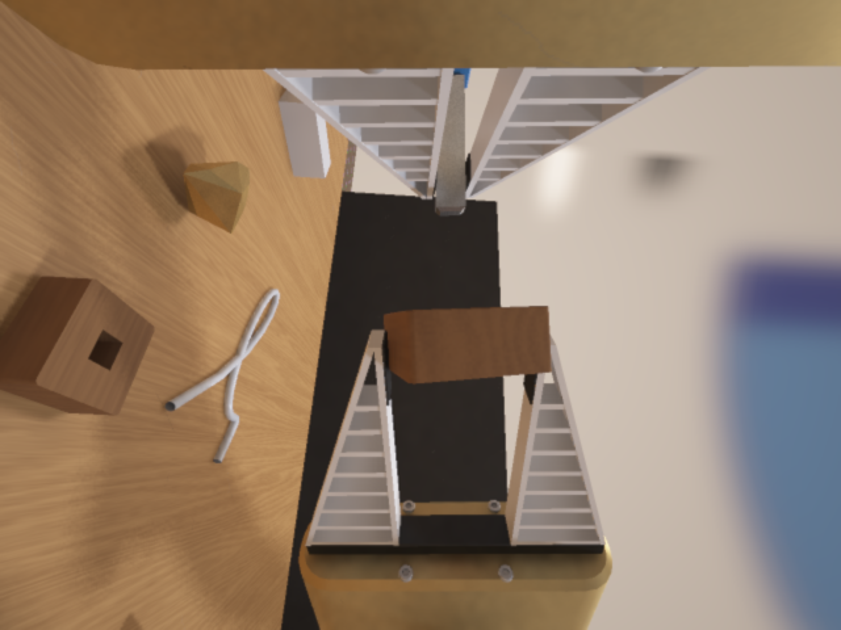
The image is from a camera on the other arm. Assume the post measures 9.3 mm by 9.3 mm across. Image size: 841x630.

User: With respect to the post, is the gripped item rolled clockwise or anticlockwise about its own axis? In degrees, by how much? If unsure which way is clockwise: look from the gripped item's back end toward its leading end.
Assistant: clockwise, 15 degrees
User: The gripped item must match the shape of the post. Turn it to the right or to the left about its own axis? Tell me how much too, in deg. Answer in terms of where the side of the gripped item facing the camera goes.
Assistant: left, 15 degrees
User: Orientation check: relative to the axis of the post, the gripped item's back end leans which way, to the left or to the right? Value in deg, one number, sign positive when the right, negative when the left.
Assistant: 2
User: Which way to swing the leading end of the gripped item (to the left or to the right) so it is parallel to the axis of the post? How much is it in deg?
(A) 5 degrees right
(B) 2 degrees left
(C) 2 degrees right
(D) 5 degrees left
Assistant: C
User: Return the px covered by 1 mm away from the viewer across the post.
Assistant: 0.6
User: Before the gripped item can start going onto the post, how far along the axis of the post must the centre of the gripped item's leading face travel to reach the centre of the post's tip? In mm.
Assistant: 30.6 mm
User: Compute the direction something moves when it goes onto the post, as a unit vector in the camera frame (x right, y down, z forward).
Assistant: [-0.02, -1.00, -0.07]
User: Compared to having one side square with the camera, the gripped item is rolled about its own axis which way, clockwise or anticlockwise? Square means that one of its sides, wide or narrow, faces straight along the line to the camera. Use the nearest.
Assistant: clockwise
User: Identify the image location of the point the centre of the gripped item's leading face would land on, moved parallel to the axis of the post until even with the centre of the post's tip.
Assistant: (455, 192)
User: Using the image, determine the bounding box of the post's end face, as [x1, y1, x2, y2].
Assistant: [439, 211, 461, 215]
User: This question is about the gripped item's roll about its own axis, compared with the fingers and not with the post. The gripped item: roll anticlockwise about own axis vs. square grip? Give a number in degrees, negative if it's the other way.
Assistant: -15
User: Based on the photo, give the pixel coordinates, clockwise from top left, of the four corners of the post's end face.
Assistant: (440, 211), (461, 211), (459, 215), (439, 215)
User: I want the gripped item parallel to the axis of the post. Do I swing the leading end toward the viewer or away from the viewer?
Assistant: toward
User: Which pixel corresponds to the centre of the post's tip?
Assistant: (450, 213)
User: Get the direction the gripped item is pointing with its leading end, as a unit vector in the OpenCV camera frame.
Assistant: [-0.04, -1.00, 0.02]
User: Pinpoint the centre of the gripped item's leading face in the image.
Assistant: (456, 310)
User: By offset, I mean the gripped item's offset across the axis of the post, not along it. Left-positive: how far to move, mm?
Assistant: 1.6 mm
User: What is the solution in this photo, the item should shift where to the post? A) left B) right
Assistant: A
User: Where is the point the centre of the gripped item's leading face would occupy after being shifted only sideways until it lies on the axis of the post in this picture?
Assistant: (451, 305)
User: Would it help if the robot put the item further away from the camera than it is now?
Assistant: Yes
